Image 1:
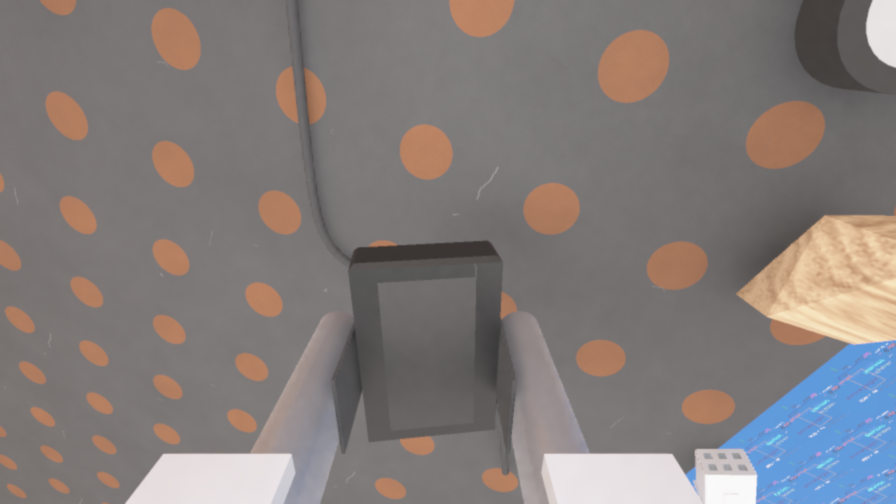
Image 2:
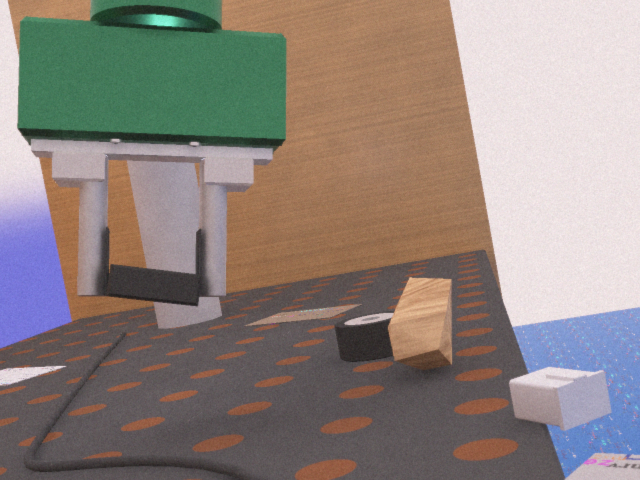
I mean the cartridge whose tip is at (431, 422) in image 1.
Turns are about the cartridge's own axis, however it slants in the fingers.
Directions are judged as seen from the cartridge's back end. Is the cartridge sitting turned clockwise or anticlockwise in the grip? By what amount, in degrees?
anticlockwise, 6°

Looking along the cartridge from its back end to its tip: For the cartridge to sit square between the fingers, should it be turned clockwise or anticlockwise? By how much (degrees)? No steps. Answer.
clockwise, 6°

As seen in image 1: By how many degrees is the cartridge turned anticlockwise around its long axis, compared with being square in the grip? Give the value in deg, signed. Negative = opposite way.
6

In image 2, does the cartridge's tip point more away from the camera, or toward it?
toward

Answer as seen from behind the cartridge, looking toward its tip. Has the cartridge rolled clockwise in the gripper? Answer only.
no
